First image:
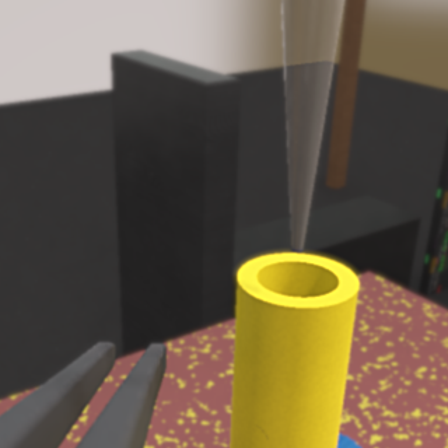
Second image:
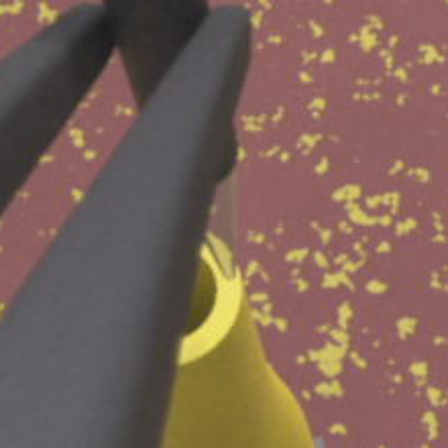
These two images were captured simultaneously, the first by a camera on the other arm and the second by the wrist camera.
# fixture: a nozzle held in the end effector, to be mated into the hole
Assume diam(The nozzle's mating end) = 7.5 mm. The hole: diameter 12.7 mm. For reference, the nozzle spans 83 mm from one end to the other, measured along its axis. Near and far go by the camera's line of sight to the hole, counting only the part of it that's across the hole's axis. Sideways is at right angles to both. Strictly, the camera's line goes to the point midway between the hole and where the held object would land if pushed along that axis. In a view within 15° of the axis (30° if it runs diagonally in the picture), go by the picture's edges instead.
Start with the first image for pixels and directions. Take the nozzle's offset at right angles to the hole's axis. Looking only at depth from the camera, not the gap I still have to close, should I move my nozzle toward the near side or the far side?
Toward the far side.
